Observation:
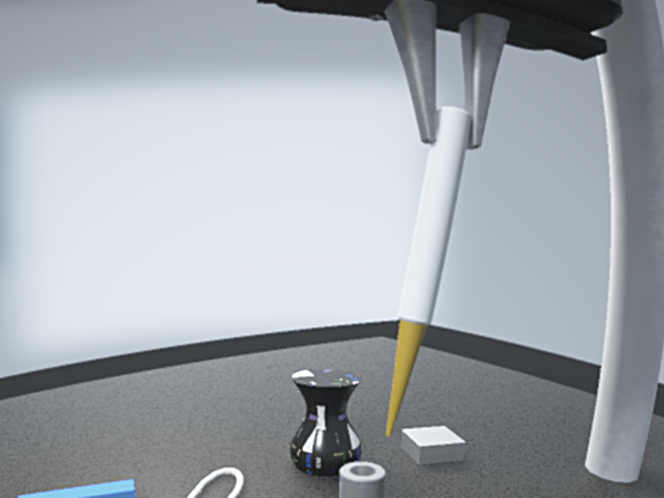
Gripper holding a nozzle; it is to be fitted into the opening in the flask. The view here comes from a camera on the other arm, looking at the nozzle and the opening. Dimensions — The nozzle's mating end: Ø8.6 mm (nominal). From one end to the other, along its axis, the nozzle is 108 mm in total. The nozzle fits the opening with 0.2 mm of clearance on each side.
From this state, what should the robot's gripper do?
Swing the nozzle's tail end 9.7° to the left and 3.4° nearer to the camera, pivoting on its tip. Shift the nozzle 7.8 mm to the left and 3.1 mm nearer to the camera. Then guide it straight in.
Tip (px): (388, 435)
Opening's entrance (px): (362, 470)
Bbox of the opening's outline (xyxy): [349, 465, 376, 476]
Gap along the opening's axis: 11.8 mm
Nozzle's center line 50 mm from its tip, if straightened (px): (394, 282)
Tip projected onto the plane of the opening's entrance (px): (386, 468)
